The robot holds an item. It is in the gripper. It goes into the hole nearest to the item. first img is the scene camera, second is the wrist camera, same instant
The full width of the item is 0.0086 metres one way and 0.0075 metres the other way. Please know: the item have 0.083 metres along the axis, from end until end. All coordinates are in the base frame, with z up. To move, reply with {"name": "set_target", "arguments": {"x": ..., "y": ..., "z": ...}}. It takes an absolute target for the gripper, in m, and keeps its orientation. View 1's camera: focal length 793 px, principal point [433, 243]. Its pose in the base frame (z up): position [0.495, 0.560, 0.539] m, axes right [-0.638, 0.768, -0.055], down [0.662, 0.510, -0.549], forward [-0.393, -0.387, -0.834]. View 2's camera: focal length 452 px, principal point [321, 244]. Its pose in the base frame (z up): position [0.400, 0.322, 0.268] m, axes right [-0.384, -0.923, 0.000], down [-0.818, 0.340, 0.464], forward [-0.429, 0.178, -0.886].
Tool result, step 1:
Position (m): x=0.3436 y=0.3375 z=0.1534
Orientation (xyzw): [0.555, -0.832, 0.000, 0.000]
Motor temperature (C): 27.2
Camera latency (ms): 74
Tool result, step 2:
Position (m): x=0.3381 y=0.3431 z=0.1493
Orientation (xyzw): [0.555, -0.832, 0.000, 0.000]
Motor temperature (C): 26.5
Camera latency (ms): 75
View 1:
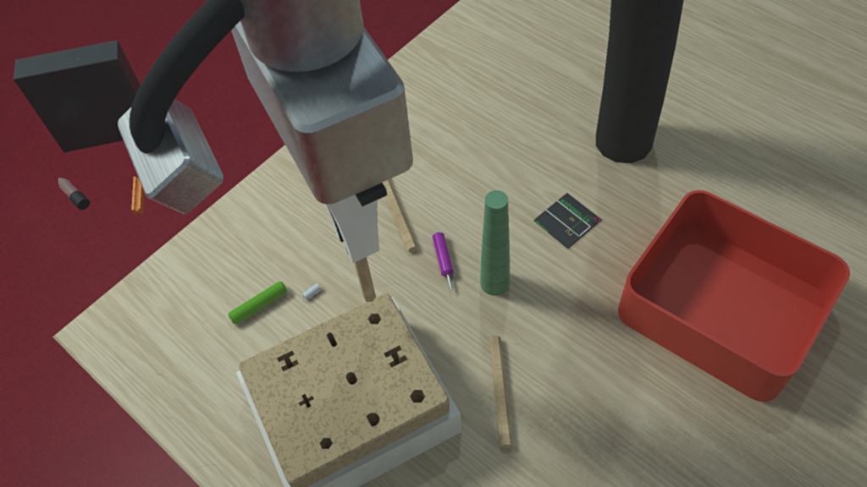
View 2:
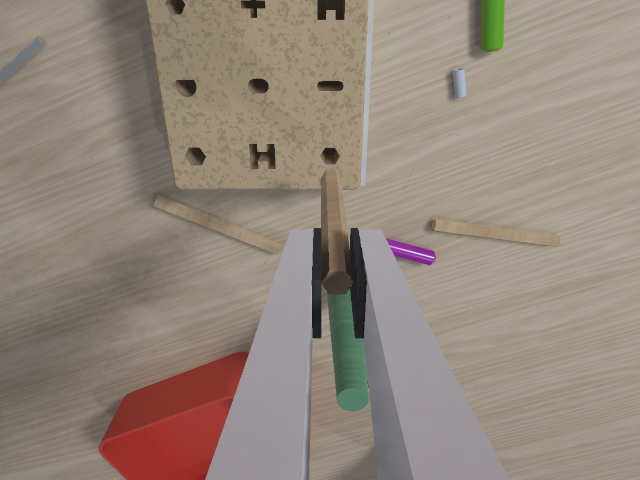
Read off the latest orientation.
[0.555, -0.832, 0.000, 0.000]
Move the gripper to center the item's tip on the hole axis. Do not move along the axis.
{"name": "set_target", "arguments": {"x": 0.3383, "y": 0.3430, "z": 0.1493}}
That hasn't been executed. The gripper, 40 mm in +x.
{"name": "set_target", "arguments": {"x": 0.3781, "y": 0.3431, "z": 0.1493}}
